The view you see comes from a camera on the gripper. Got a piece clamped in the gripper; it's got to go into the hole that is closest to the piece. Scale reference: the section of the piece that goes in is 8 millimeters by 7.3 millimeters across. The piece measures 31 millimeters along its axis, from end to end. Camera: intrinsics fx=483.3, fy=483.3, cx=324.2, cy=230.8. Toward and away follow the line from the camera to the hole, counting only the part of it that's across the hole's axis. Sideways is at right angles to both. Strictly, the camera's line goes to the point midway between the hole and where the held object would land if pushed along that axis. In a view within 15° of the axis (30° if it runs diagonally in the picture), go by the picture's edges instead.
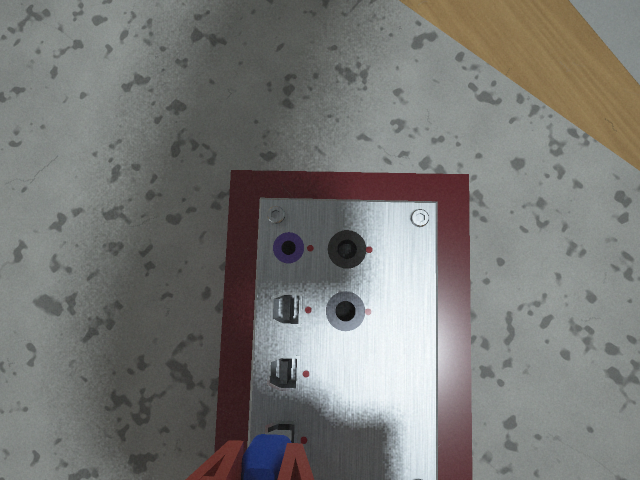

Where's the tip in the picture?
(277,444)
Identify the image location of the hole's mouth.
(280,439)
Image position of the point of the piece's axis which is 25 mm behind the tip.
(262,478)
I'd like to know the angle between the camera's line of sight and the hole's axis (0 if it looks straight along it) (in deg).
17°
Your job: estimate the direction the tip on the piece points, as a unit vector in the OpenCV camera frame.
[0.04, 0.14, 0.99]
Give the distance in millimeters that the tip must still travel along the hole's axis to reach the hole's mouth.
6 mm
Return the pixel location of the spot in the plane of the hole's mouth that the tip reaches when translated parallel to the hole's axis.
(280,439)
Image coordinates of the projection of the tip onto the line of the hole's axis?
(278,444)
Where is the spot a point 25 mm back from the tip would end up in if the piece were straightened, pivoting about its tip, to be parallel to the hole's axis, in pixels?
(262,478)
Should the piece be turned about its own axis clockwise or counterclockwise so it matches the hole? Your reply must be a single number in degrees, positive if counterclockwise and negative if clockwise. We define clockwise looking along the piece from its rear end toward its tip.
0
